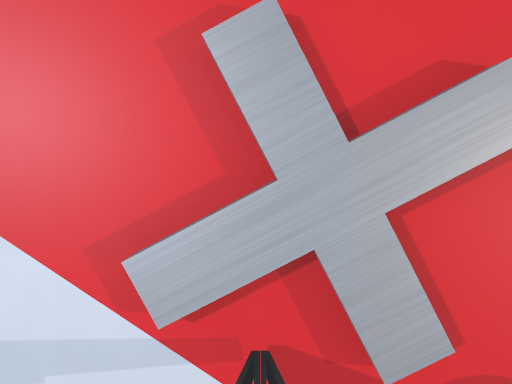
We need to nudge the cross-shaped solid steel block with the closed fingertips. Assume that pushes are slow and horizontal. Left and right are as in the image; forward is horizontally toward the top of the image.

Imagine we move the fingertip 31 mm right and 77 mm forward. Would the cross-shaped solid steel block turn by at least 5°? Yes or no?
No
